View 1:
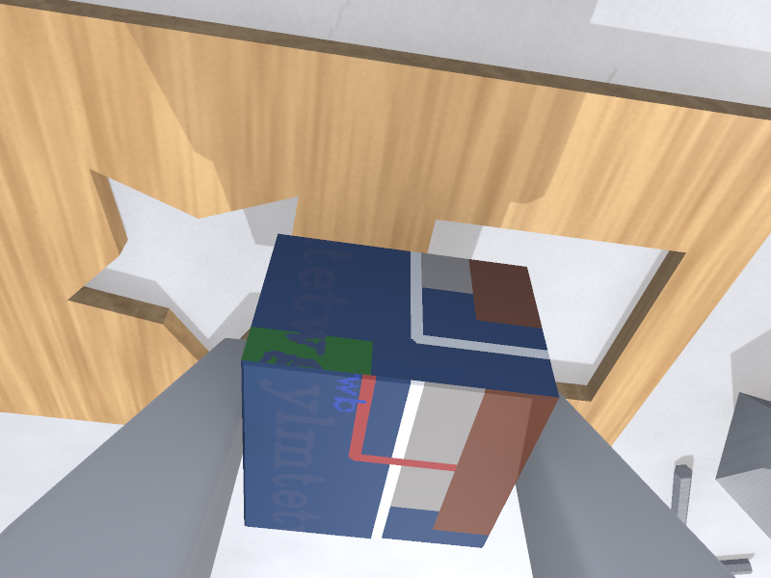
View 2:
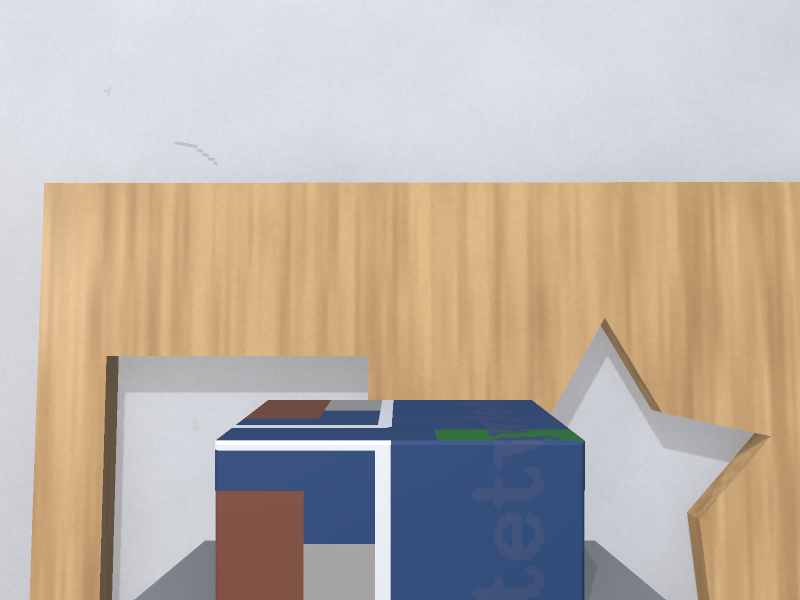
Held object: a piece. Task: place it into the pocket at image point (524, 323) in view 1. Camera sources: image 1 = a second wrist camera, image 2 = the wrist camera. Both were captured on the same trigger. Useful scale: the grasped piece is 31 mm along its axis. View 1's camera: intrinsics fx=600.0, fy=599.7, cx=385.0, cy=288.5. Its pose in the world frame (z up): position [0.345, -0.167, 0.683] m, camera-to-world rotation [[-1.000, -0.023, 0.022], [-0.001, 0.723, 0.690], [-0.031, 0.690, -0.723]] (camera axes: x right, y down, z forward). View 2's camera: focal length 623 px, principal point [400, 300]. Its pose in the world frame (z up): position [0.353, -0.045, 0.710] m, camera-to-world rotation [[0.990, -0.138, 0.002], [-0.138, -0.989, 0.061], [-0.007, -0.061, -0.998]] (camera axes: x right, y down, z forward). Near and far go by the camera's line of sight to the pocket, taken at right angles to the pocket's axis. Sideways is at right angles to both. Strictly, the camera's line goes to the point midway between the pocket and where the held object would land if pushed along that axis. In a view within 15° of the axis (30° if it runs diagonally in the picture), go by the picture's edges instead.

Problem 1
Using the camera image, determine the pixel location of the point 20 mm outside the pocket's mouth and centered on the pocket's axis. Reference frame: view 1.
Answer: [538, 397]
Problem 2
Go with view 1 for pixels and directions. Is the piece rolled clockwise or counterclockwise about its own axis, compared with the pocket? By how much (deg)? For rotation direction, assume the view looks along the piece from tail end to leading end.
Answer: 0°
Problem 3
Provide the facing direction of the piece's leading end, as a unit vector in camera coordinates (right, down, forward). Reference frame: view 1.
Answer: [0.03, -0.64, 0.77]
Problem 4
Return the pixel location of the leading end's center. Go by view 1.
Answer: [386, 337]
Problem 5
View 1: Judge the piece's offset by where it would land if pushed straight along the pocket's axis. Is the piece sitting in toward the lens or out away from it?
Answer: in
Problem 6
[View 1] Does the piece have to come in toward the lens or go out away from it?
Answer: out
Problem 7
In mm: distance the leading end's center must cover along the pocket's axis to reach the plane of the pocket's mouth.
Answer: 12 mm
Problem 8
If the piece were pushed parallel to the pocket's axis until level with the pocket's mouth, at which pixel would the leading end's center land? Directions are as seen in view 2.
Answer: [400, 510]
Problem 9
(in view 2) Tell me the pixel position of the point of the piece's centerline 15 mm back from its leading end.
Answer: [400, 570]
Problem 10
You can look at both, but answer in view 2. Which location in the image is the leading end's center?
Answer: [400, 531]
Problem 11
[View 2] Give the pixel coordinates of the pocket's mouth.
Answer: [235, 489]
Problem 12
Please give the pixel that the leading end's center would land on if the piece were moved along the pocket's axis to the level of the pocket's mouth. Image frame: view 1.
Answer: [388, 294]
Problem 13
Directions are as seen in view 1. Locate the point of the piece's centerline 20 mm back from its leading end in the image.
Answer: [383, 418]
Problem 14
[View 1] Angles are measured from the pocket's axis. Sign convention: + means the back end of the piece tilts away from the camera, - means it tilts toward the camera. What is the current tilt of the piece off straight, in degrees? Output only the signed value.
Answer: -4
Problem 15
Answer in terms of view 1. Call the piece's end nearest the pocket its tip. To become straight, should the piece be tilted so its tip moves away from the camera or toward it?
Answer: It should be tilted so its tip moves toward the camera.
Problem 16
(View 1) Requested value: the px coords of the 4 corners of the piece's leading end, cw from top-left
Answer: [278, 232], [526, 265], [469, 418], [272, 395]
